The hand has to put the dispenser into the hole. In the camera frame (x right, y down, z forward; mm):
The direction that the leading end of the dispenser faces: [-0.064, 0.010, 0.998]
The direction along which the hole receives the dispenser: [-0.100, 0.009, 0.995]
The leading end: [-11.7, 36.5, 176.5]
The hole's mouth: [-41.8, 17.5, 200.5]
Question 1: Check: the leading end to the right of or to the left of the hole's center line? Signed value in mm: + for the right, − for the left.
27.5
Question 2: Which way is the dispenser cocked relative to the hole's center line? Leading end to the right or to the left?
Right
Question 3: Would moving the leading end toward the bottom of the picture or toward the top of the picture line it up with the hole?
Up
